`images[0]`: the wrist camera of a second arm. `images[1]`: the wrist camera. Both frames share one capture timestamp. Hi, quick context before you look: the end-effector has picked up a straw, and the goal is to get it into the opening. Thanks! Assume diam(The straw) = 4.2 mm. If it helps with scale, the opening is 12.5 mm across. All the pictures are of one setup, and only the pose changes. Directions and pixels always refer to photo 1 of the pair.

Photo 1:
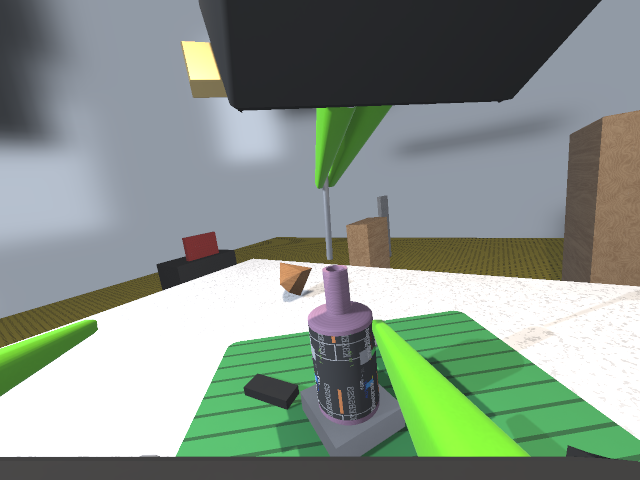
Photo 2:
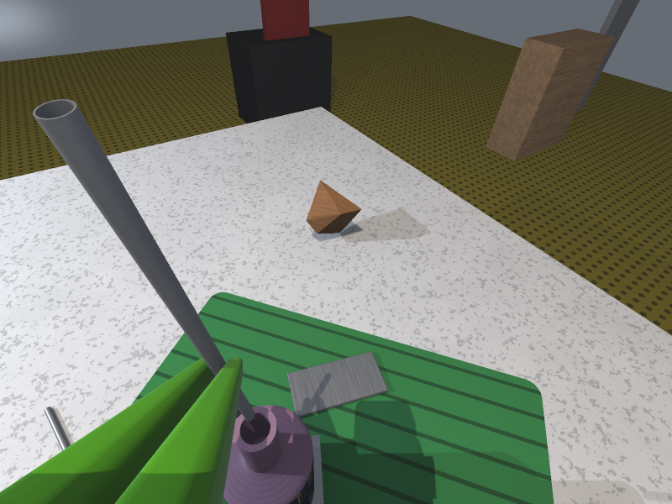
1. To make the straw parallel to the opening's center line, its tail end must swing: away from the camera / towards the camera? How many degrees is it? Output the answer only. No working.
away, 7 degrees
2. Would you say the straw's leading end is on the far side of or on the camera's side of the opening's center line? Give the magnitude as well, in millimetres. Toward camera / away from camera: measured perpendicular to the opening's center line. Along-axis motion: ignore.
far side, 1.6 mm
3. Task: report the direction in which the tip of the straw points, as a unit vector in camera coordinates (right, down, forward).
[0.07, 0.95, 0.29]

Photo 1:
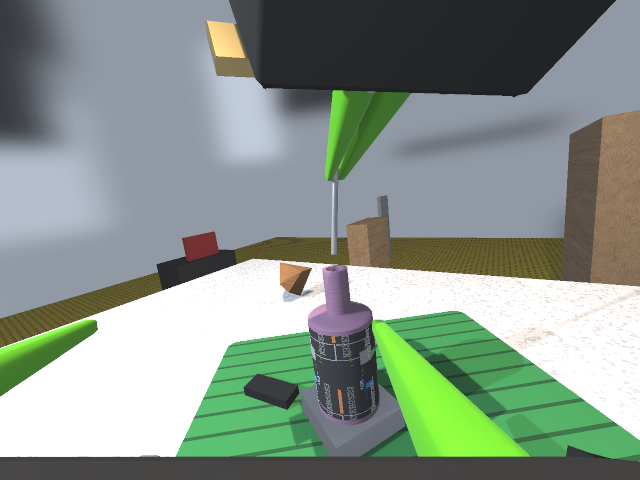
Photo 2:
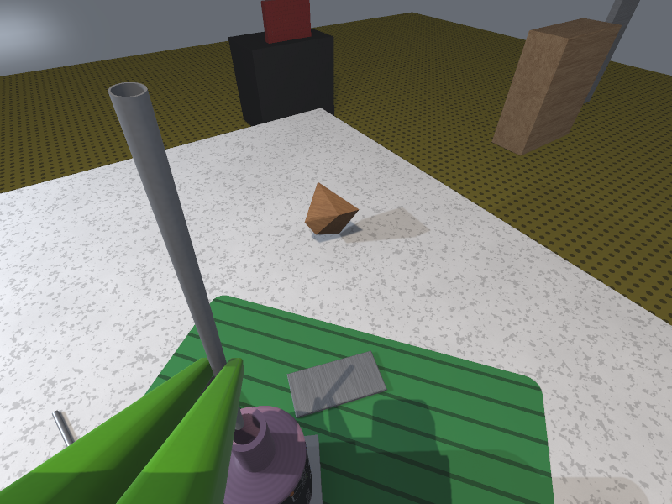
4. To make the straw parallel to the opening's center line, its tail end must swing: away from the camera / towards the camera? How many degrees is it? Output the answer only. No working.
away, 1 degree
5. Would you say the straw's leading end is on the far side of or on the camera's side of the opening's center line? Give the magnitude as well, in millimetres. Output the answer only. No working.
camera's side, 2.0 mm
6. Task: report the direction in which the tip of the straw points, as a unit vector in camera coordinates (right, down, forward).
[-0.01, 0.98, 0.19]
